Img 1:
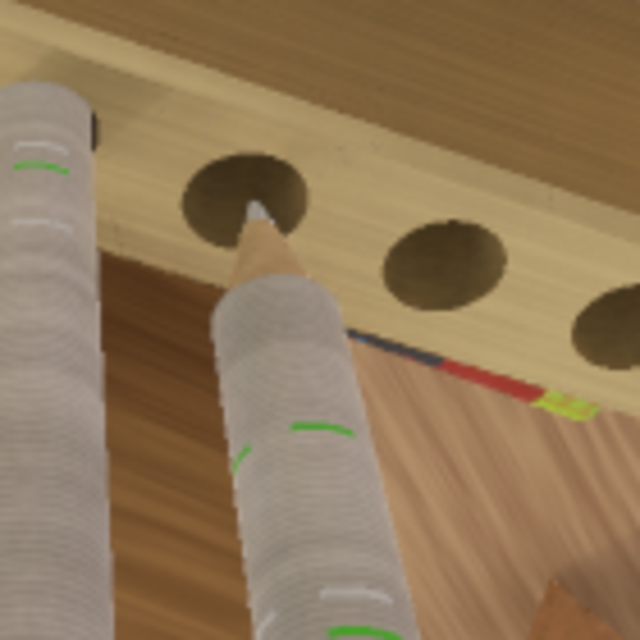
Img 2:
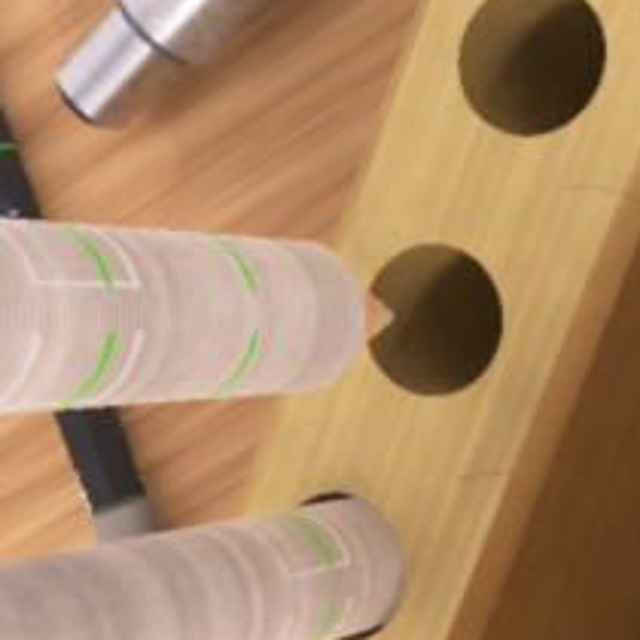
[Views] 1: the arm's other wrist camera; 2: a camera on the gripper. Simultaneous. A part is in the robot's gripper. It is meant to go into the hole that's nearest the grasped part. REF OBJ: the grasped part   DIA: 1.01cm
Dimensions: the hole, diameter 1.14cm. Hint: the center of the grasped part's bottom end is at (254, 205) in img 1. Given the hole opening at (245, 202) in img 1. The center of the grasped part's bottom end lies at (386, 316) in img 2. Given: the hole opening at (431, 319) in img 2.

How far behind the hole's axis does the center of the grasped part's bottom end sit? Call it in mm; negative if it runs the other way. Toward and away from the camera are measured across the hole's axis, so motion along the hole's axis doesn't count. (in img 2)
2.3

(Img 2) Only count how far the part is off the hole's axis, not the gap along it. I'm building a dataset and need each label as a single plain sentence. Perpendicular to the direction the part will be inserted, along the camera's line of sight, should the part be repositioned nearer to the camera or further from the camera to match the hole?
It should be repositioned nearer to the camera.

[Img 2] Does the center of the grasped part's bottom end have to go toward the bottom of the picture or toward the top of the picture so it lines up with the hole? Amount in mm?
0.3 mm down

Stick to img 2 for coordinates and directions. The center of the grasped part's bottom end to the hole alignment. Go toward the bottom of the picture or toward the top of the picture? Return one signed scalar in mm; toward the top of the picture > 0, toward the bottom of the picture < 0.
-0.3
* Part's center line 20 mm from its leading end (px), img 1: (289, 393)
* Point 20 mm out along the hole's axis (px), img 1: (278, 382)
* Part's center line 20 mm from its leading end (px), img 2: (245, 316)
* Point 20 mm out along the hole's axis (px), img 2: (298, 320)
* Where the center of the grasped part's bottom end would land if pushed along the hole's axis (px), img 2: (404, 316)
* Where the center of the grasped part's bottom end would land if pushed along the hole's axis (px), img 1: (249, 182)
